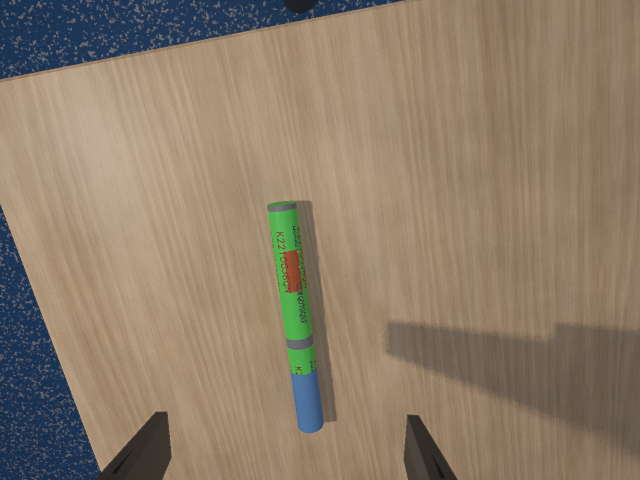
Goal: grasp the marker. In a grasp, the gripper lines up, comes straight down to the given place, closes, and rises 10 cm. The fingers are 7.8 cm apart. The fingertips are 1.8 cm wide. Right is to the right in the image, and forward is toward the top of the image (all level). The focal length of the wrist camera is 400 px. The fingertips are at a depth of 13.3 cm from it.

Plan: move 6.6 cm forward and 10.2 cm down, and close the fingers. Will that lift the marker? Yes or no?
Yes

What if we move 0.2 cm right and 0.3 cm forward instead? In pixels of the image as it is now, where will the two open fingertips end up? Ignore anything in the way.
[175, 427] and [412, 431]

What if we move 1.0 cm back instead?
[172, 459] and [403, 462]

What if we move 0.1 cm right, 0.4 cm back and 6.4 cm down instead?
[220, 347] and [380, 350]

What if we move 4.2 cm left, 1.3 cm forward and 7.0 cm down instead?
[135, 309] and [293, 311]

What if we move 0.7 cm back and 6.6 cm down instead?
[219, 350] and [377, 352]

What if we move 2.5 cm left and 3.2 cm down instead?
[136, 377] and [327, 380]

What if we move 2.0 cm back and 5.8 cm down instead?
[217, 383] and [378, 385]
